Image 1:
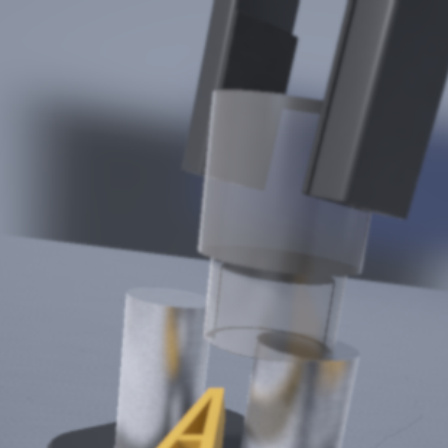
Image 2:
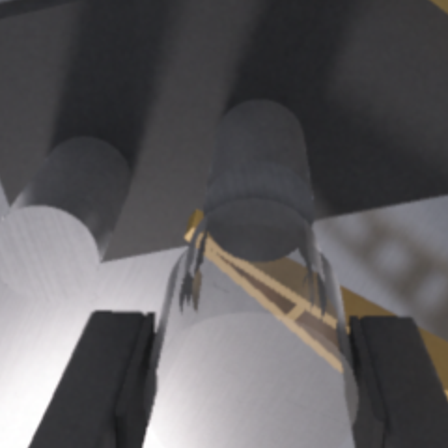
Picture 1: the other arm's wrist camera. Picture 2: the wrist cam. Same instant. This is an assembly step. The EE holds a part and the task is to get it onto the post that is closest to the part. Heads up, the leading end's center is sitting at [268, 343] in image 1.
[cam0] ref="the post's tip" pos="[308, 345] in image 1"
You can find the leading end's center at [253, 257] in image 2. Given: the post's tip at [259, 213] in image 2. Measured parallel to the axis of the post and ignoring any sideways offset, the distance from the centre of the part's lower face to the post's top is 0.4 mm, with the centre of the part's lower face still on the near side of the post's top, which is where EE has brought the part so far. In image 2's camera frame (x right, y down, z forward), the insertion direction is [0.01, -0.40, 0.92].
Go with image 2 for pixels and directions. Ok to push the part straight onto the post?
Not yet. Move the part 1 mm right and 9 mm toward the camera. Then guide it straight on.
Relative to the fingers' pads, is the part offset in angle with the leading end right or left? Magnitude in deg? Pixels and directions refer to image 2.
right, 0.1°
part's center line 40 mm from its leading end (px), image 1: [300, 110]
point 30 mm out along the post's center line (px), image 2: [258, 299]
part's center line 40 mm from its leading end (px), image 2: [250, 399]
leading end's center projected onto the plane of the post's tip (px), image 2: [253, 256]
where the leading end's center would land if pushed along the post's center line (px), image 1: [268, 345]
